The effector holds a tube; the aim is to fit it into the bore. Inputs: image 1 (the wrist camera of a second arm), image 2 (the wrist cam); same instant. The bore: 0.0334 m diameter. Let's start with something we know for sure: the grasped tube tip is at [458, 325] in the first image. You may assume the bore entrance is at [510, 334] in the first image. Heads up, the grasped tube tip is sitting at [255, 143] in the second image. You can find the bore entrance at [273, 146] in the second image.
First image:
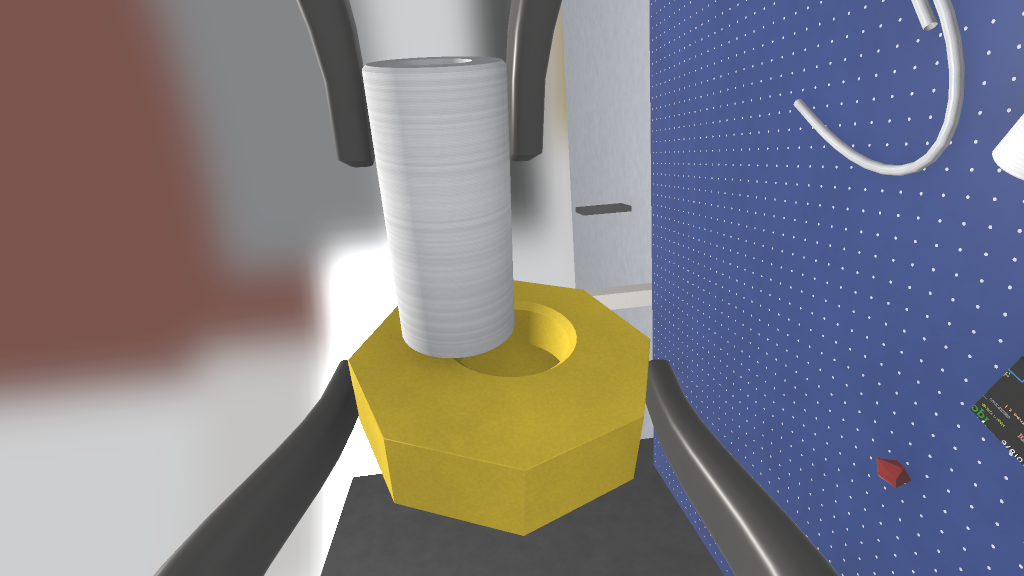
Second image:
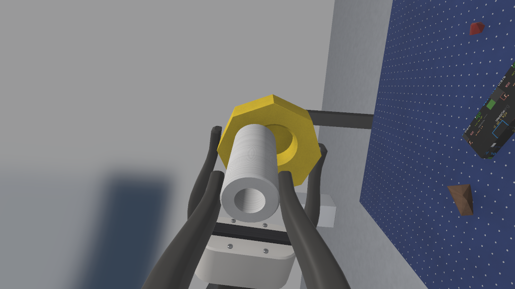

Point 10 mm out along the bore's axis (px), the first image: [510, 304]
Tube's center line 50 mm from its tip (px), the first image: [442, 145]
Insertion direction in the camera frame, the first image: [-0.01, 0.87, 0.50]
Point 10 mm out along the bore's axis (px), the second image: [274, 152]
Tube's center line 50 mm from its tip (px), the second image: [251, 181]
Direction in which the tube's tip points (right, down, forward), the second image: [0.02, -0.45, 0.89]
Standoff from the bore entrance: 0.23 cm
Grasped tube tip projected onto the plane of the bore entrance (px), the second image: [255, 141]
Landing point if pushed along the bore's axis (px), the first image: [459, 331]
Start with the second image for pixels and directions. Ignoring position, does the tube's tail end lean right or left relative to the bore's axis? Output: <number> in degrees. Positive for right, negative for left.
-1
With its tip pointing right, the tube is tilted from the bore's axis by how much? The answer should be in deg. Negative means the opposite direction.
+1
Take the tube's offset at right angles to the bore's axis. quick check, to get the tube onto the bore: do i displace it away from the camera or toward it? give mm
away from the camera, 4.3 mm
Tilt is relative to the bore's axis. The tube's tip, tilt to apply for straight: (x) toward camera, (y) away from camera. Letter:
x
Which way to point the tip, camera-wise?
Toward the camera.
